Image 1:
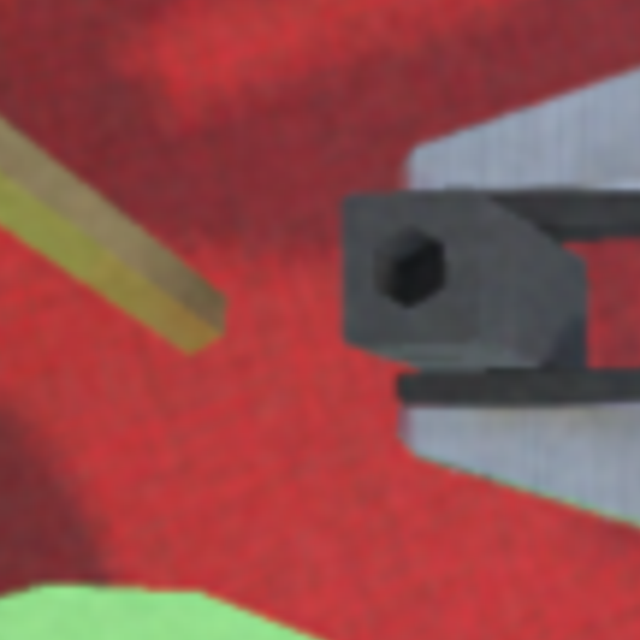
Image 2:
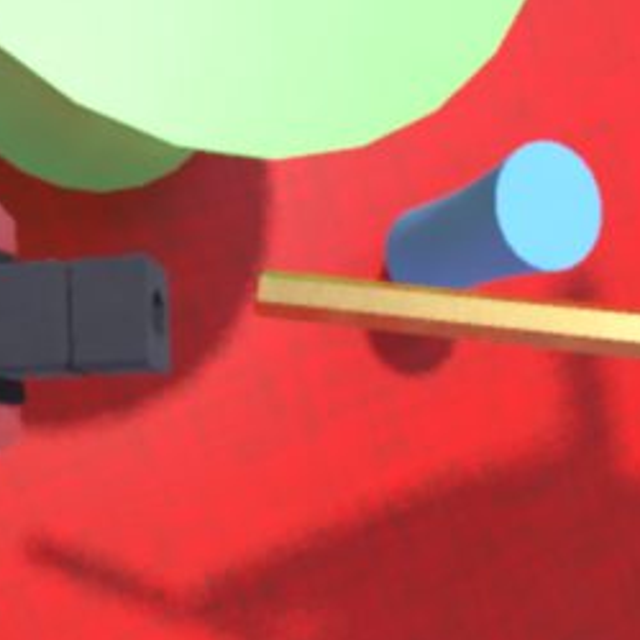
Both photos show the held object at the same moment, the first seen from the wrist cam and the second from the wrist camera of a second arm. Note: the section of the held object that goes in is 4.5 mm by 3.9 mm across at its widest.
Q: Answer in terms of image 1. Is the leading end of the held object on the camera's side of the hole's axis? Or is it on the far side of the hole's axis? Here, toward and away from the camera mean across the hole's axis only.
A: Far side
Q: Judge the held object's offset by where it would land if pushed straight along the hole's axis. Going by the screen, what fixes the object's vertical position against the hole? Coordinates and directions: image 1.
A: Bring it higher
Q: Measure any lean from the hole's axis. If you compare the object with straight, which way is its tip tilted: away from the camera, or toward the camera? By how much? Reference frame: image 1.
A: Toward the camera, 3 degrees
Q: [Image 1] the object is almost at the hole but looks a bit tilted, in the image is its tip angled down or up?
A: its tip is angled down.
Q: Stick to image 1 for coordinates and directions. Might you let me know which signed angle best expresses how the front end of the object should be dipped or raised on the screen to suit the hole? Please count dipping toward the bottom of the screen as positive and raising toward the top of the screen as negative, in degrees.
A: -9°
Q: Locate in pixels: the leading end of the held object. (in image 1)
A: [195, 317]
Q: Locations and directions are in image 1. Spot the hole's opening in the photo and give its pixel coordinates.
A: [409, 267]
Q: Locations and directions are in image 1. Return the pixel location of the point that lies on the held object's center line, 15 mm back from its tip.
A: [85, 236]
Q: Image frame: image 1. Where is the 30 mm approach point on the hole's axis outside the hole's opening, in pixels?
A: [219, 178]
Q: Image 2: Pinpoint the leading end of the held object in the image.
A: [258, 292]
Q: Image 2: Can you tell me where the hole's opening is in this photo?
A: [158, 316]
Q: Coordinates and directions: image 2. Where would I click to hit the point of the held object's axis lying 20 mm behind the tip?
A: [473, 315]
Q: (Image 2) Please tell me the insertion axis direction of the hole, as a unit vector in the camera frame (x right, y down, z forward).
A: [-0.98, 0.02, 0.18]
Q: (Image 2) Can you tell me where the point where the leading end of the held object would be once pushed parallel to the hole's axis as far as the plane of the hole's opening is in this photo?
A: [182, 297]
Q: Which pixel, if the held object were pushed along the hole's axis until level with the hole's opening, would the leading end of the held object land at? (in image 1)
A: [242, 331]
